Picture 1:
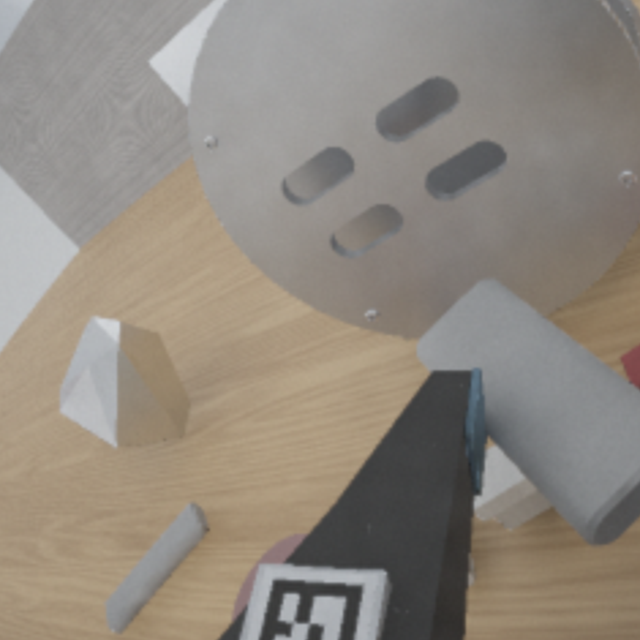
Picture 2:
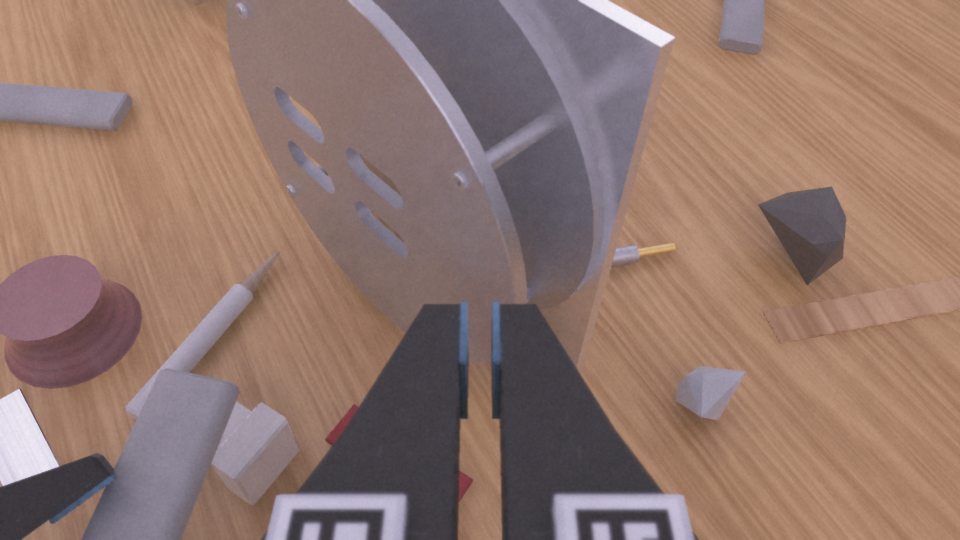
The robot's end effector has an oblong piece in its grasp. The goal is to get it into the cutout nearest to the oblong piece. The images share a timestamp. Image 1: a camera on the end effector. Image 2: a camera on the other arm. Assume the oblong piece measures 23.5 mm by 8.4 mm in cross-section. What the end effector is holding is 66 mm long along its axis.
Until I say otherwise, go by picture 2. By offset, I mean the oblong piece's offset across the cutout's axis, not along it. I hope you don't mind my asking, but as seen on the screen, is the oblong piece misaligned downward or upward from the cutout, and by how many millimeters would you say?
Downward, 7.1 mm
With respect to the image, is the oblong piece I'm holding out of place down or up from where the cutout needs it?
down
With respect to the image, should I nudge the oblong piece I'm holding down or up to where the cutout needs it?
up
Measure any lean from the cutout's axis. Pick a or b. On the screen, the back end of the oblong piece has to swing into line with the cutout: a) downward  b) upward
b
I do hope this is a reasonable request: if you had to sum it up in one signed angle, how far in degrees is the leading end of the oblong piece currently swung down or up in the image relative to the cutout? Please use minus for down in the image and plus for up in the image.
+32°
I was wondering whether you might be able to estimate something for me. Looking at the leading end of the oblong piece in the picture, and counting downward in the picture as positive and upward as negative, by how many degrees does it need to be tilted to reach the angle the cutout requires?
+32°
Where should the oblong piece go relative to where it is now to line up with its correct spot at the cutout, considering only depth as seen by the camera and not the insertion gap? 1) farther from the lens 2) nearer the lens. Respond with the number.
1
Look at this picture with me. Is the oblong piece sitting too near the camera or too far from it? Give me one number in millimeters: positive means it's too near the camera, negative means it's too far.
+3.1 mm
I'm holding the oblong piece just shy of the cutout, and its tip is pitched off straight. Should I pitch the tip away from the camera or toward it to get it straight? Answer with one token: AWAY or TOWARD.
TOWARD
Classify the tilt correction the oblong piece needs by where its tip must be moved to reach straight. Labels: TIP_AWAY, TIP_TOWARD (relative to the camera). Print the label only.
TIP_TOWARD
